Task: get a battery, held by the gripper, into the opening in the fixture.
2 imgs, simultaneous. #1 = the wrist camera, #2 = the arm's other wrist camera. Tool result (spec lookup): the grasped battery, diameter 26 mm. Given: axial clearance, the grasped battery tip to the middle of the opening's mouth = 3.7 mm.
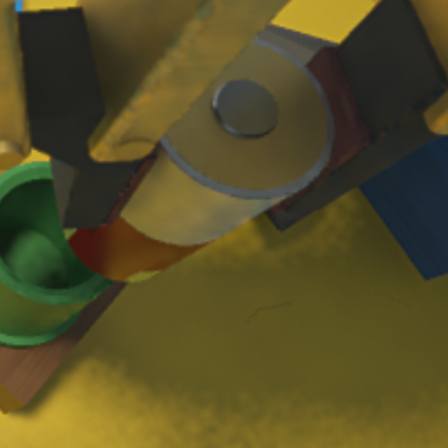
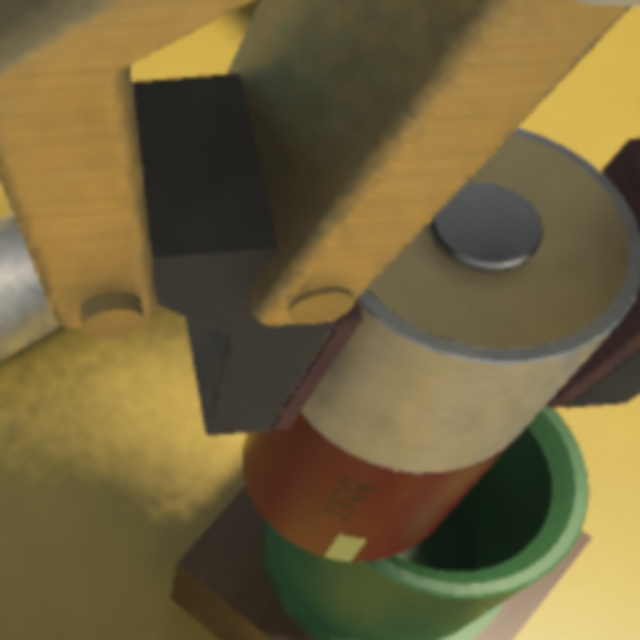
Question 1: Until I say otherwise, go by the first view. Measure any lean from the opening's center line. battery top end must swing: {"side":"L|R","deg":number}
{"side":"R","deg":3}

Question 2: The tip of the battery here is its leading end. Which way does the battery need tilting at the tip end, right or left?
Left

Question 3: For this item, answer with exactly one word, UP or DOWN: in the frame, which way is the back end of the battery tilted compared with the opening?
DOWN

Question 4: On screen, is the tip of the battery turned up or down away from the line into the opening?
up
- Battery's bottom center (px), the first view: [121, 223]
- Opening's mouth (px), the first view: [53, 228]
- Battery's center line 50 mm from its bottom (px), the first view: [242, 111]
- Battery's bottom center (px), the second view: [343, 467]
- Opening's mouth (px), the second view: [448, 470]
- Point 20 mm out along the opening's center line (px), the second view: [500, 410]
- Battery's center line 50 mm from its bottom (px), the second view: [482, 231]
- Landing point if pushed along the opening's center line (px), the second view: [338, 476]
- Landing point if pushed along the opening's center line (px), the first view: [115, 229]

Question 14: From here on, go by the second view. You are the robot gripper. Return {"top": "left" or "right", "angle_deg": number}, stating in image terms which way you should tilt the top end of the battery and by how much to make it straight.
{"top": "left", "angle_deg": 3}

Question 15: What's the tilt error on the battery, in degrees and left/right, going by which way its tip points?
3° left
